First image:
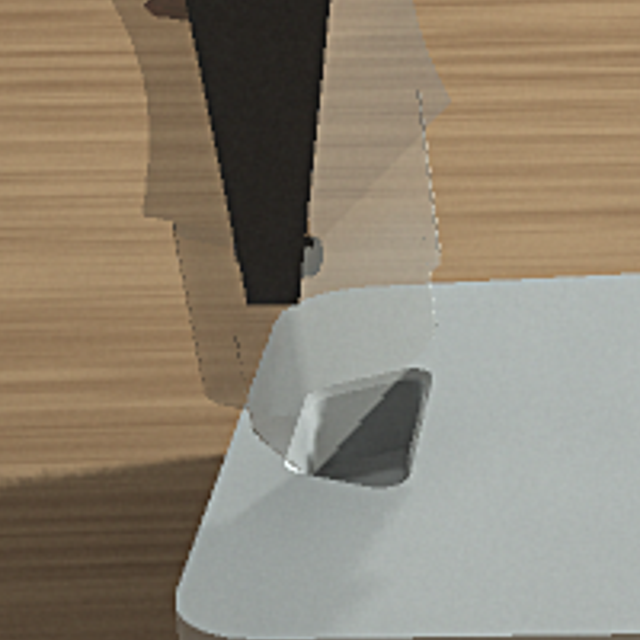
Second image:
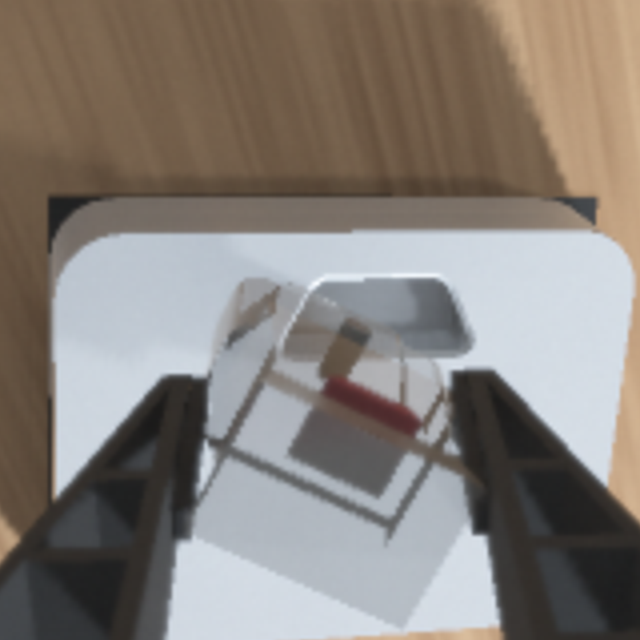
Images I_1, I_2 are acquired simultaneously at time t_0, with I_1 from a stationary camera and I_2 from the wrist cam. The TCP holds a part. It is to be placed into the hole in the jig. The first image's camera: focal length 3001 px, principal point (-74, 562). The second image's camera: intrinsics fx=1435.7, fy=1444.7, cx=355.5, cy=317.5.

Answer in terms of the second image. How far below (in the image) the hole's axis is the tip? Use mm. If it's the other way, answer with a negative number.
-1.0
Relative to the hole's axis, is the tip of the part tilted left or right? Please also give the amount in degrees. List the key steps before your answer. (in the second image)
Tip at (329, 334)
30 mm back along its center line: (331, 432)
If it were straight, that would be at (389, 437)
The difference has a component of 57.2 px left
At about 9.32 px/mm, that's 57.2 / 9.32 = 6.1 mm
Its back end leans asin(6.1 / 30) = 12° that way, so its tip points right
Final answer: right, 12 degrees
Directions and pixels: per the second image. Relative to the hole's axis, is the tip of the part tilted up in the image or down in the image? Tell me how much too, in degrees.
down, 2 degrees
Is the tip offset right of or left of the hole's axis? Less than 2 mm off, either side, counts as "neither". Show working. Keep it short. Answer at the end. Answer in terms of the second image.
Tip at (329, 334), hole at (380, 317)
Gap along the axis ≈ 6.9 mm
Pushed straight in, it lands at (317, 315)
Its miss has a component of 62.8 px left
Scale that way ≈ 7.56 px/mm
Offset = 62.8 / 7.56 = 8.3 mm
Final answer: left
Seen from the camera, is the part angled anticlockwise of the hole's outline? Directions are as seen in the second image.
No
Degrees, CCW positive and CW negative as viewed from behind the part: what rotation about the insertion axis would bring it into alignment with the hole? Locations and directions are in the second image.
24°
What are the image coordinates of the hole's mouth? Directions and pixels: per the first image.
(358, 427)
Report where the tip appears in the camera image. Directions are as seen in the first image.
(335, 395)
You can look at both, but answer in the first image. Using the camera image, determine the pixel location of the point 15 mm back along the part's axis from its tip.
(313, 254)
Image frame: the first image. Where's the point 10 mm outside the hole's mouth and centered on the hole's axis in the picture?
(348, 327)
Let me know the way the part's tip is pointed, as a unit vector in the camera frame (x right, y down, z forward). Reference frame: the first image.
[0.21, 0.78, 0.59]
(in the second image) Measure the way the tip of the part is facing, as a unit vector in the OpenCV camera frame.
[-0.03, -0.33, 0.94]
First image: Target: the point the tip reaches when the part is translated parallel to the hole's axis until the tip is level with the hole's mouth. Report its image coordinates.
(342, 465)
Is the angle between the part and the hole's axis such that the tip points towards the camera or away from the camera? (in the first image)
away
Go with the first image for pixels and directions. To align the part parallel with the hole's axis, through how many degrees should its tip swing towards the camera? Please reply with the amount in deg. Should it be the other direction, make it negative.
+12
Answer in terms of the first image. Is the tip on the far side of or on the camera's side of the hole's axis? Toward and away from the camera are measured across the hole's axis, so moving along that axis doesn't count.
camera's side
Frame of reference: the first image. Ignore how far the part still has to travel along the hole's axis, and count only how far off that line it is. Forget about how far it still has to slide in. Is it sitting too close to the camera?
Yes
